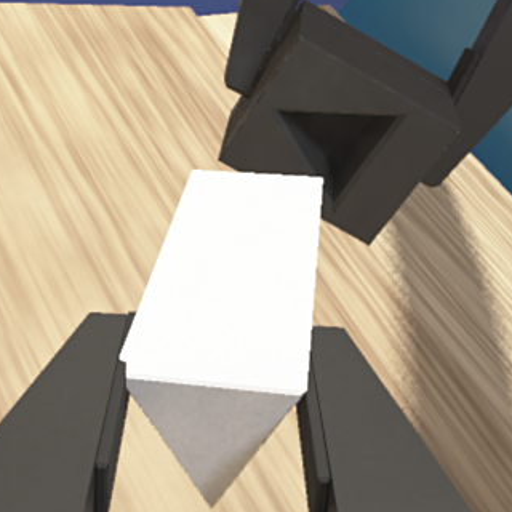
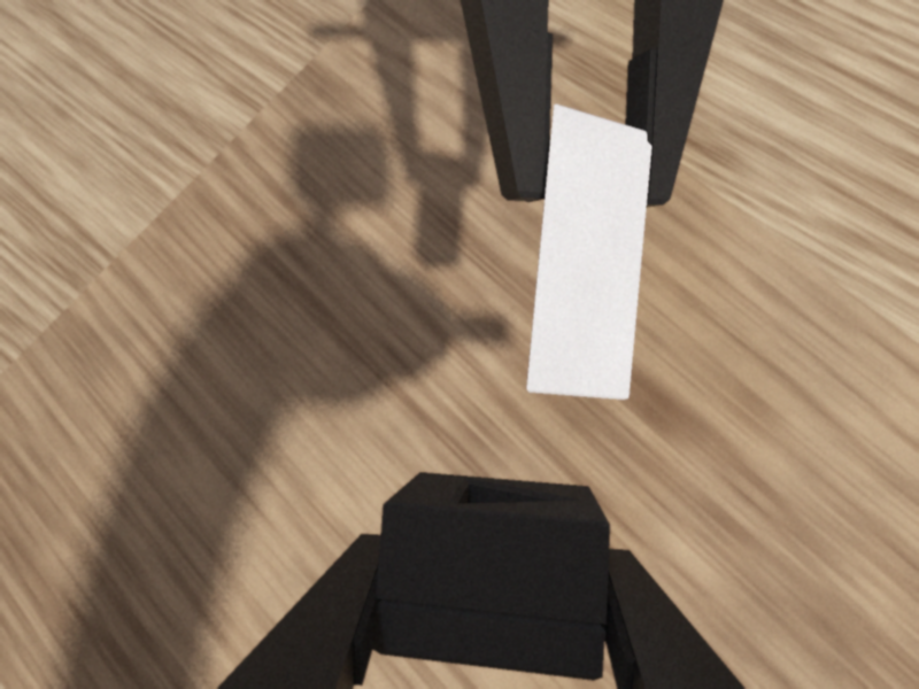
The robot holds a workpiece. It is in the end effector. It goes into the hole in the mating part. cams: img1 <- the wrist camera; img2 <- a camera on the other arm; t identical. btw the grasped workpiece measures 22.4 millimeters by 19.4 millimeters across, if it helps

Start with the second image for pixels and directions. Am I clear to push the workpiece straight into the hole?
No. Tilt the workpiece's back end 2.2 degrees left, pivoting on its leading end. Shift the workpiece 10.2 mm left and 9.4 mm closer to the camera. Then push it straight in.
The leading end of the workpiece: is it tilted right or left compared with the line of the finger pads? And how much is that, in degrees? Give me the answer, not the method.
left, 7.7 degrees
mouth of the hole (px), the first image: [335, 146]
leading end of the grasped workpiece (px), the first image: [257, 206]
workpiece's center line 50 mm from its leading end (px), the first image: [211, 415]
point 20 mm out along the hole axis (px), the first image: [335, 201]
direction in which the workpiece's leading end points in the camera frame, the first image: [0.16, -0.32, 0.93]
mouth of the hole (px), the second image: [499, 492]
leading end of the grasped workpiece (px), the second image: [560, 392]
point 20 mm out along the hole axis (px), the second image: [505, 381]
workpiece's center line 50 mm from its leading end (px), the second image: [584, 139]
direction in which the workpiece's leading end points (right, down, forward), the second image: [-0.10, 0.99, -0.03]
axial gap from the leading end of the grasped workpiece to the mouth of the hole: 18.4 mm
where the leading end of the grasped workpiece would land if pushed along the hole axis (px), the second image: [554, 488]
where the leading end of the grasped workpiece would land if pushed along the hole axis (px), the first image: [265, 155]
